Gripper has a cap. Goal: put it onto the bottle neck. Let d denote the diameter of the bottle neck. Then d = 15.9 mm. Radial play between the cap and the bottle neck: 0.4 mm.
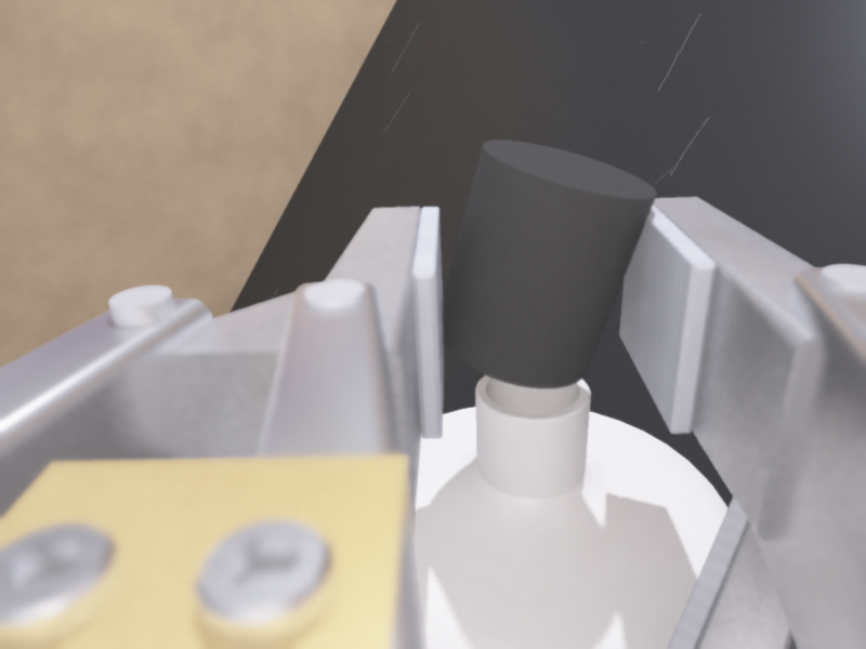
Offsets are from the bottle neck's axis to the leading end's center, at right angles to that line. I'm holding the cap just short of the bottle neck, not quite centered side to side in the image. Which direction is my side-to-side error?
Leftward.

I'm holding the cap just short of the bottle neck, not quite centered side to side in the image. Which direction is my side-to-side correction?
Rightward.

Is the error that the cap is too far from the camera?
No

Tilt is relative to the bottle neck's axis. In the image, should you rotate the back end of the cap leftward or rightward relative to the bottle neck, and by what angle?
Leftward, 16°

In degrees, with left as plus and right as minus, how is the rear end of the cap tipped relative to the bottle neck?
-16°

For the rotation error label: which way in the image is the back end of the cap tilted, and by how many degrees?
Right, 16°
